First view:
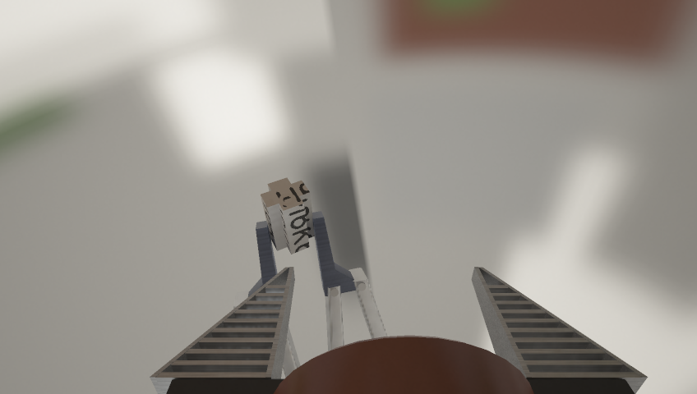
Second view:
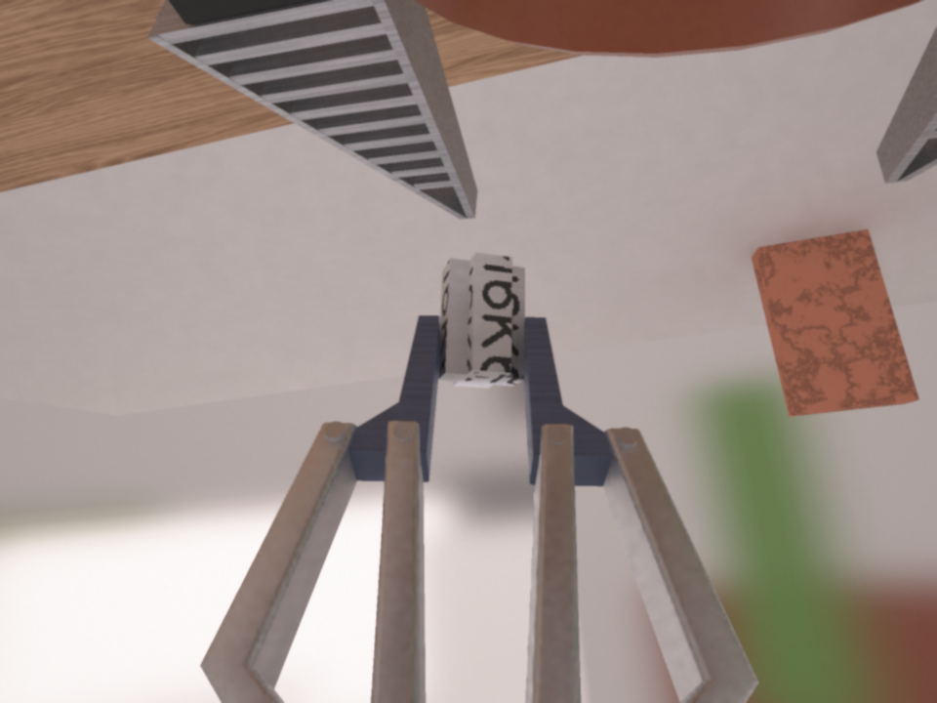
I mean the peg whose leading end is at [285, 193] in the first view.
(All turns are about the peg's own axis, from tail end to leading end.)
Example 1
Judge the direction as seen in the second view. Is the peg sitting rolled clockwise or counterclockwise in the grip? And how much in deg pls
Clockwise, 15°
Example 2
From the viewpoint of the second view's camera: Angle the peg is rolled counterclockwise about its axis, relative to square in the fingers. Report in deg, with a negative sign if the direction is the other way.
-15
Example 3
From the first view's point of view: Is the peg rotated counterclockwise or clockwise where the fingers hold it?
Counterclockwise
